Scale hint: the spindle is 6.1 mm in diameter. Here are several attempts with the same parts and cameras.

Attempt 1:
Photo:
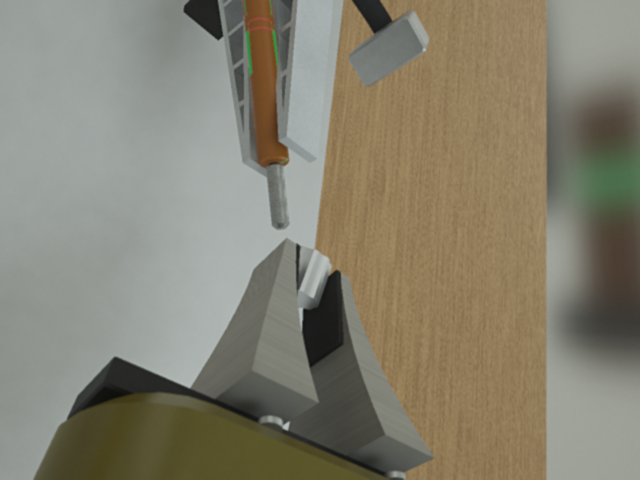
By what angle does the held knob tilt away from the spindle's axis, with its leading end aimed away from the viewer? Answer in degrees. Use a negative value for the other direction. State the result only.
20
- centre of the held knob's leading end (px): (309, 258)

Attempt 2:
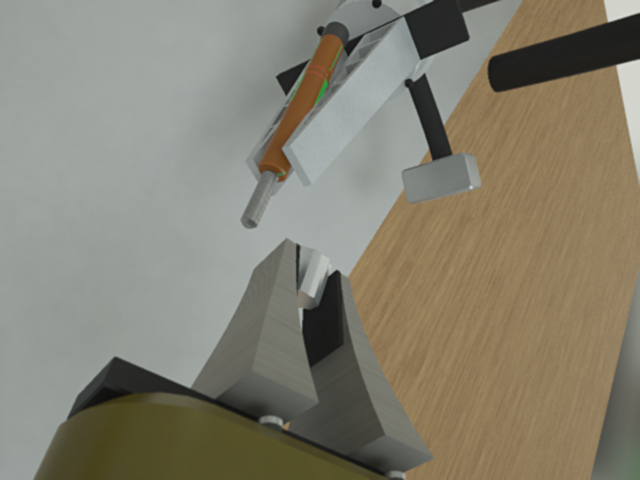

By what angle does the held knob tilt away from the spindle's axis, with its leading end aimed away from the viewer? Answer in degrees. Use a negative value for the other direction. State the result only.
1
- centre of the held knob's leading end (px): (309, 258)

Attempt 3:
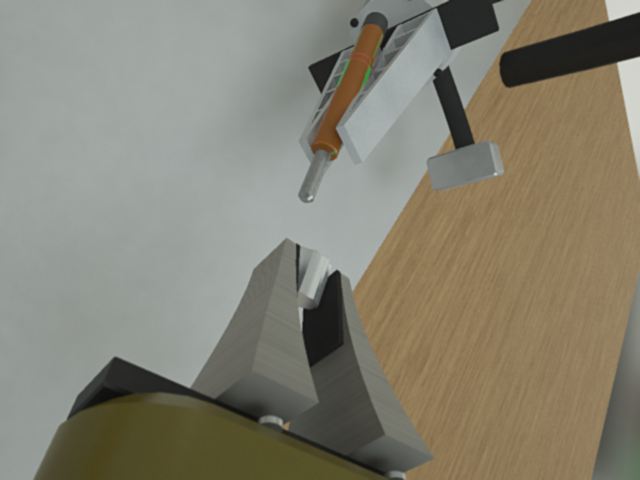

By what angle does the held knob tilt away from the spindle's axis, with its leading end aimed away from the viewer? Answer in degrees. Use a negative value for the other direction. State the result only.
-2
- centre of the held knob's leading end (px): (309, 258)

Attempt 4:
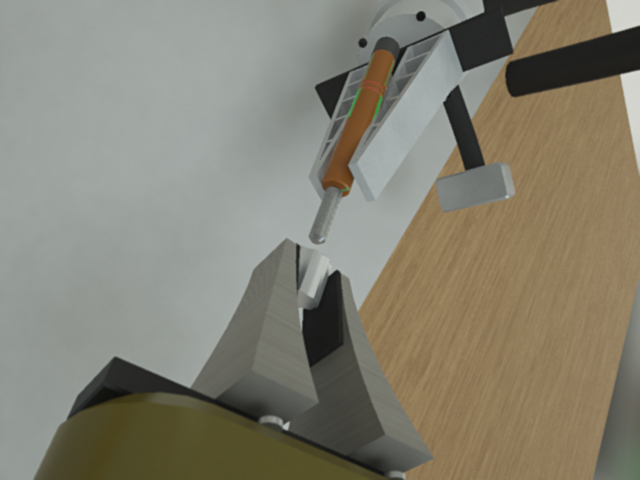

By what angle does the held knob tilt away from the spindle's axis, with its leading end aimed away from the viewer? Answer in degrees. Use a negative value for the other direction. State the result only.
0
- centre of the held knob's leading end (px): (309, 258)

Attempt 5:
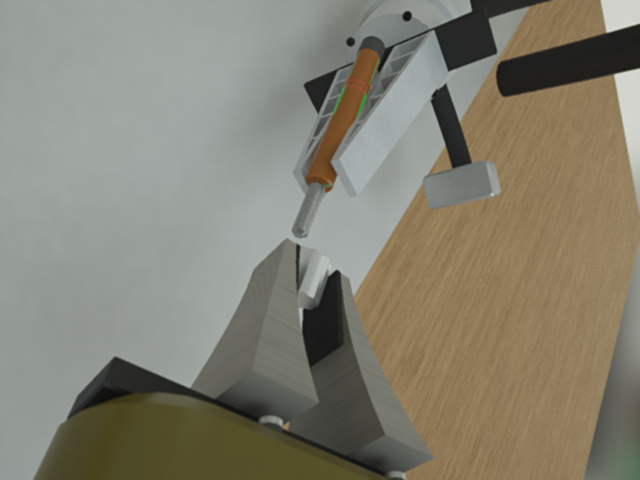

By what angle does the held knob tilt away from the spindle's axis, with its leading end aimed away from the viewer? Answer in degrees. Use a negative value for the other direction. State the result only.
0
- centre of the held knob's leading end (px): (309, 258)

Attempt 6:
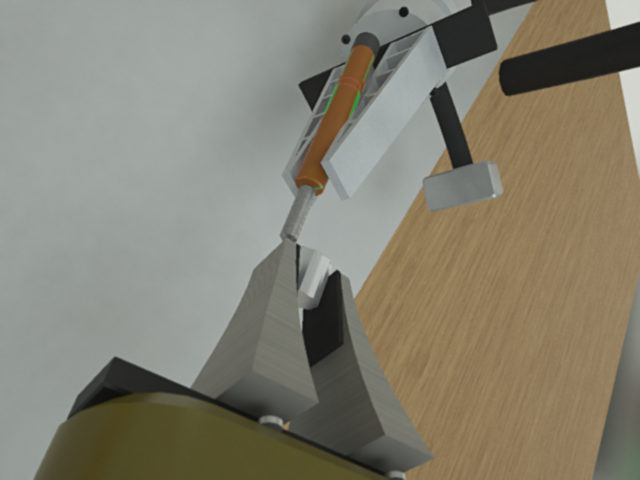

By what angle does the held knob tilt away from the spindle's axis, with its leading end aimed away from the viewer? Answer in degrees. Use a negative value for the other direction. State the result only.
0
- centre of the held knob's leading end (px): (309, 258)

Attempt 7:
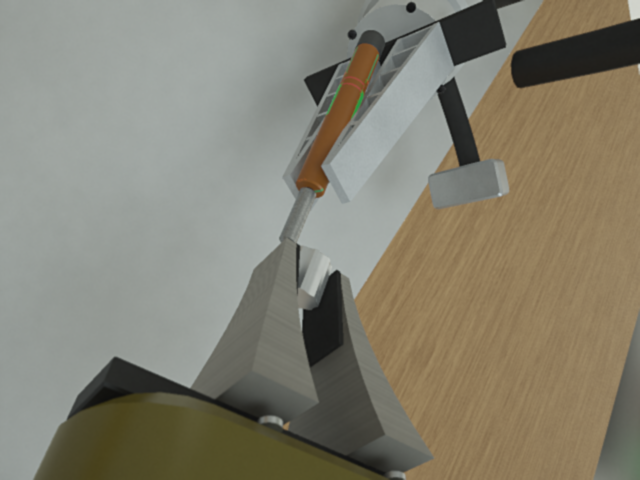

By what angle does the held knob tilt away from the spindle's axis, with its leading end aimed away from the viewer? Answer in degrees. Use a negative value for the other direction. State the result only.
5
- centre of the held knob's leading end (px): (310, 258)

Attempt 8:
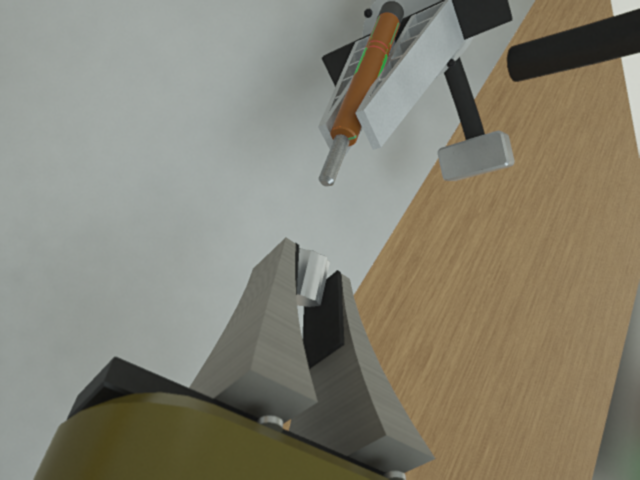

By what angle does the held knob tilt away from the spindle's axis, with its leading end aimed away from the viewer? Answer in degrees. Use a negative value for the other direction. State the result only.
-7
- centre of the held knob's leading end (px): (306, 256)
